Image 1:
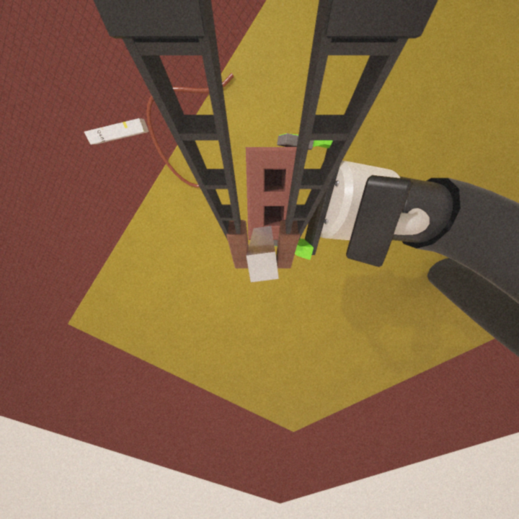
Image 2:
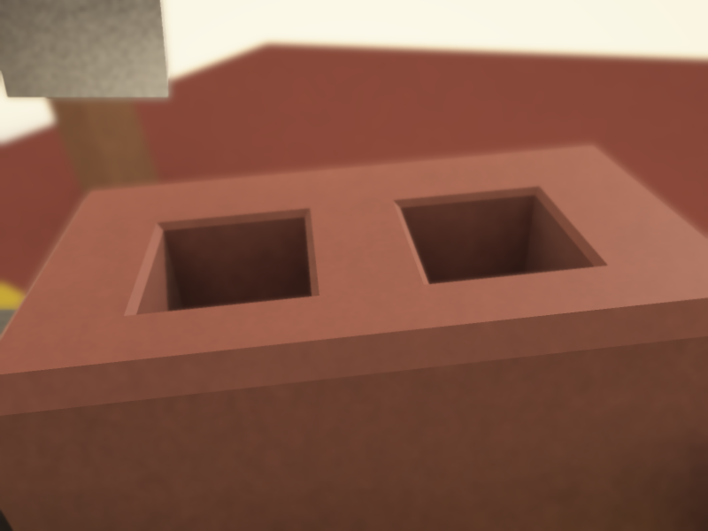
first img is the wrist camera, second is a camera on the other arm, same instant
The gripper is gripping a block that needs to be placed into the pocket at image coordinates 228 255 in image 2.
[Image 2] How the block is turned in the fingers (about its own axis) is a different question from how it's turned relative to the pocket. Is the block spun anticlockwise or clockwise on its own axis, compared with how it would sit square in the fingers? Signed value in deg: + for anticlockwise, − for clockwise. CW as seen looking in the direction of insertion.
8

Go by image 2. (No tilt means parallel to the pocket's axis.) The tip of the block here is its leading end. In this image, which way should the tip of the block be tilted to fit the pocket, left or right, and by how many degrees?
Right, 7 degrees

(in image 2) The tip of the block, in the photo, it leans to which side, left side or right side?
left

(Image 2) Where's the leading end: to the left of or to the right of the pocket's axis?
left

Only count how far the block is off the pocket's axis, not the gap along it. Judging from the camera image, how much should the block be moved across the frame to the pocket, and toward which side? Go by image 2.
8.8 mm toward the right

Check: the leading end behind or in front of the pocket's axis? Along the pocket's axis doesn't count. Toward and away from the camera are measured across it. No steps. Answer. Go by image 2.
behind

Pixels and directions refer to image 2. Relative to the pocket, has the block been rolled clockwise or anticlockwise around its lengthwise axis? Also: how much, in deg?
anticlockwise, 8°
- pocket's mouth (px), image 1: (274, 216)
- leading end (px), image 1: (263, 235)
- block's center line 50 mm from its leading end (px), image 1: (263, 253)
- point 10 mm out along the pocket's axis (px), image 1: (274, 219)
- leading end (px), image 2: (97, 77)
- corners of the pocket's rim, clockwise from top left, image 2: (161, 225), (304, 211), (311, 291), (133, 310)
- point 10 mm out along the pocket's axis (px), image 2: (212, 168)
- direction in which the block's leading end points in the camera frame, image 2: [-0.07, 0.85, 0.53]
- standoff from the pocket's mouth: 17.3 mm
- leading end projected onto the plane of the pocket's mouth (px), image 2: (139, 224)
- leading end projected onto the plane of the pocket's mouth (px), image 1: (263, 229)
